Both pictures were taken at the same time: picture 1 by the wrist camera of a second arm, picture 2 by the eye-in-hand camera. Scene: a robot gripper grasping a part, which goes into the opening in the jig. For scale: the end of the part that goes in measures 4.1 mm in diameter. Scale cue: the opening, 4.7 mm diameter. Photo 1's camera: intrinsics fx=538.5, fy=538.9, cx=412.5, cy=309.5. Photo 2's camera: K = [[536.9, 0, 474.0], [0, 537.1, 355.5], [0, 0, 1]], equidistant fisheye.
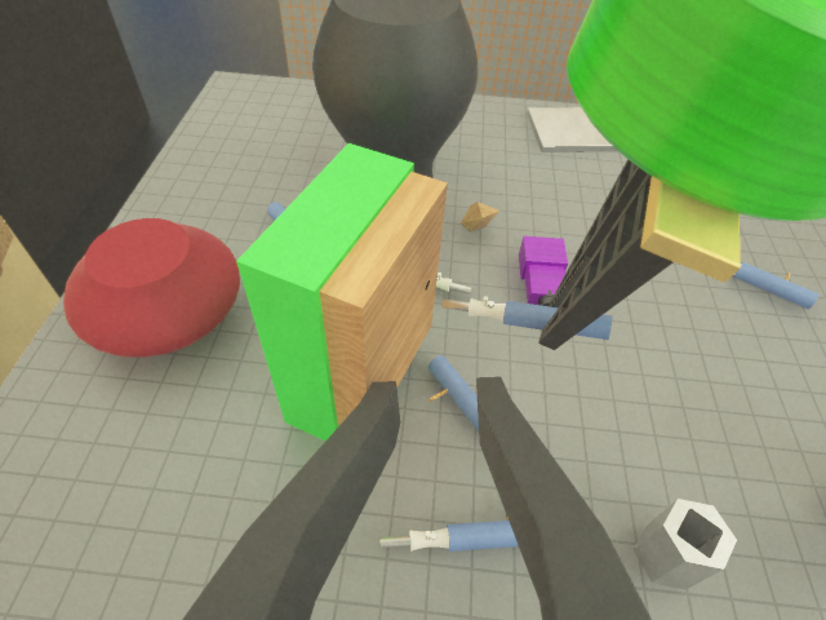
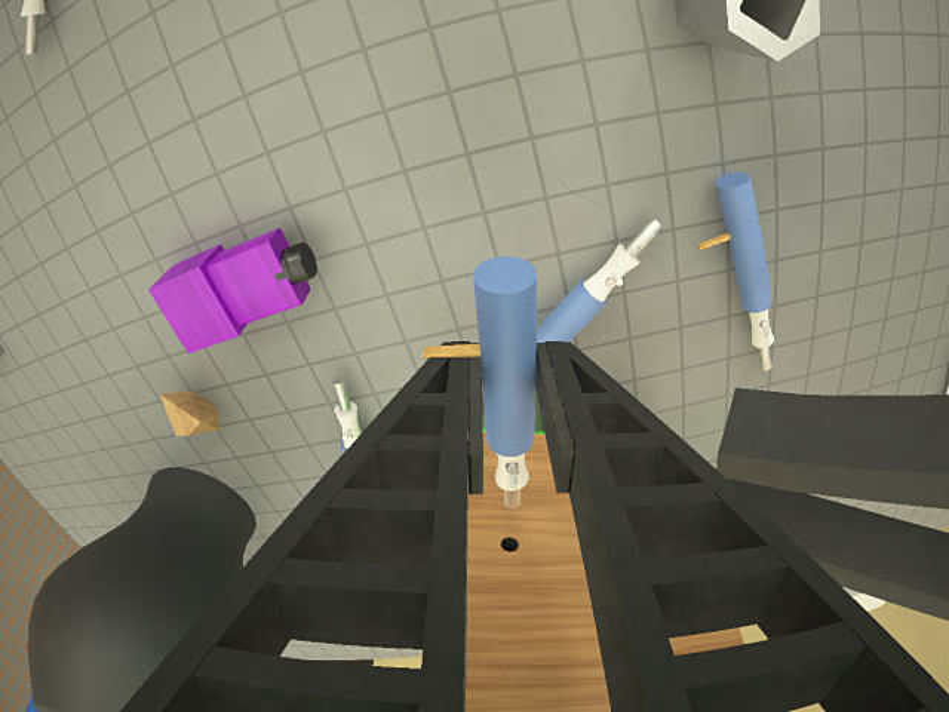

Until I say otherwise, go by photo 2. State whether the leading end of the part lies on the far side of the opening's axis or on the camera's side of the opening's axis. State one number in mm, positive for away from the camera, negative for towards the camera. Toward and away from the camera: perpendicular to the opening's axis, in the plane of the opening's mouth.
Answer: +7
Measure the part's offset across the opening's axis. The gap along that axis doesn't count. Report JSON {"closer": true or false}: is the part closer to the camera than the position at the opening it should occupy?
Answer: {"closer": false}
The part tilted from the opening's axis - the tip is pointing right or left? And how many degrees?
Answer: 6 degrees right
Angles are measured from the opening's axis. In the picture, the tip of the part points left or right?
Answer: right
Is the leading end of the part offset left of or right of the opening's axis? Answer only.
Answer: Left
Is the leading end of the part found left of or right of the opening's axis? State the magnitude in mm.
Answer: 1 mm left
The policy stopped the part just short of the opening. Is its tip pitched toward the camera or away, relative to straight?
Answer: Its tip is pitched away from the camera.
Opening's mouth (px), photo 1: (427, 285)
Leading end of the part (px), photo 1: (443, 303)
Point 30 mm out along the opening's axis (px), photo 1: (493, 309)
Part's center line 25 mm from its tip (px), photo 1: (500, 311)
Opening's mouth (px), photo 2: (509, 544)
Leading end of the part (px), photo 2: (512, 502)
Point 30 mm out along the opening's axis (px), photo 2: (525, 464)
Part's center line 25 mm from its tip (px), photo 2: (510, 443)
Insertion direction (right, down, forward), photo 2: [-0.06, 0.82, 0.58]
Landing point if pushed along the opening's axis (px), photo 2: (508, 521)
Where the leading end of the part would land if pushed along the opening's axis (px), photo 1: (426, 297)
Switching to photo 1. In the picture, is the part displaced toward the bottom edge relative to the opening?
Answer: Yes
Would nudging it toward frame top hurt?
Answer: No
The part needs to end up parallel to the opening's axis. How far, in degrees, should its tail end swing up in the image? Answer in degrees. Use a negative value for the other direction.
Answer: -12
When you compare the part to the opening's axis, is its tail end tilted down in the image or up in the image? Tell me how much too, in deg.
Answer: 12 degrees up
